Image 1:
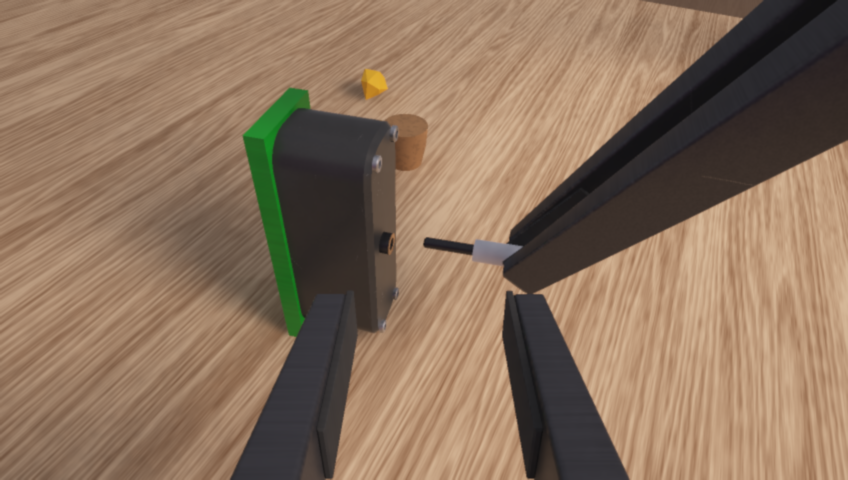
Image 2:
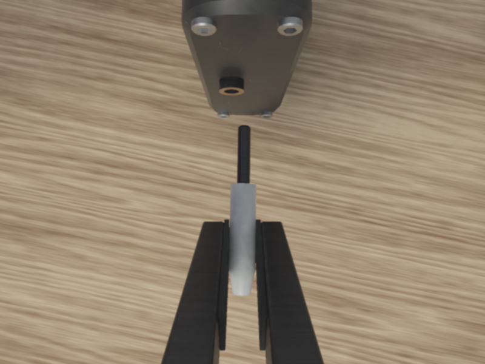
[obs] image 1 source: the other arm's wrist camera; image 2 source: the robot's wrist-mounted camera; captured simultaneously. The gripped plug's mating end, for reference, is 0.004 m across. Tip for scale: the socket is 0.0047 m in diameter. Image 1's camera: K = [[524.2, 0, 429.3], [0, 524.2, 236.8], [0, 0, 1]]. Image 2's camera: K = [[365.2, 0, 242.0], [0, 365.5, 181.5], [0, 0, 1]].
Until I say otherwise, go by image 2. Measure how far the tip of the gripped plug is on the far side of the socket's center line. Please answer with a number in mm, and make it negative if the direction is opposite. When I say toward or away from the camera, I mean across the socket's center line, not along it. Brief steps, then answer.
Image 2: tip at [244, 126], socket at [231, 91]
Image 1: tip at [424, 242], socket at [391, 244]
Let g be the gap along the axis, d the offset away from image 2's camera, and s the offset to the right in image 2
s ≈ 3.9 mm
In image 2 it looks 10.3 mm out along the axis: 0.96 g + 0.29 d - 0.01 s = 10.3
In image 1 it looks -2.9 mm across the axis (down is positive): 0.73 d - 0.69 s = -2.9
Solving: g = 10.9 mm, d = -0.3 mm
So: -0.3
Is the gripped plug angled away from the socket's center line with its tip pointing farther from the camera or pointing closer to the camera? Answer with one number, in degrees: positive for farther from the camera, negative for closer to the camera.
3
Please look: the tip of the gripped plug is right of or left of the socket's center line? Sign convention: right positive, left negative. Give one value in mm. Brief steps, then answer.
Tip at [244, 126], socket at [231, 91]
Gap along the axis ≈ 10.8 mm
Pushed straight in, it lands at [244, 91]
Its miss has a component of 12.8 px right
Scale that way ≈ 3.25 px/mm
Offset = 12.8 / 3.25 = 3.9 mm
So: 3.9
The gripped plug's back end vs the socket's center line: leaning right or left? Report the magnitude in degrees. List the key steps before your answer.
Tip at [244, 126]
30 mm back along its center line: [242, 224]
If it were straight, that would be at [244, 224]
The difference has a component of 1.7 px left
At about 3.34 px/mm, that's 1.7 / 3.34 = 0.5 mm
Its back end leans asin(0.5 / 30) = 1° that way, so its tip points right
So: left, 1°
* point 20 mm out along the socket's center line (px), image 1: [447, 254]
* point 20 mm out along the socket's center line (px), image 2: [231, 156]
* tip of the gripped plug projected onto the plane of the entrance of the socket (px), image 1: [394, 236]
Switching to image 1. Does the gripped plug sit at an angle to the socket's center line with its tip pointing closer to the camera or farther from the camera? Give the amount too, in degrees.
farther, 3°
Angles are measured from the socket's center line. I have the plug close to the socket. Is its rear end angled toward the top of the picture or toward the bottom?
Top
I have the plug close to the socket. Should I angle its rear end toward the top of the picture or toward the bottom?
Bottom
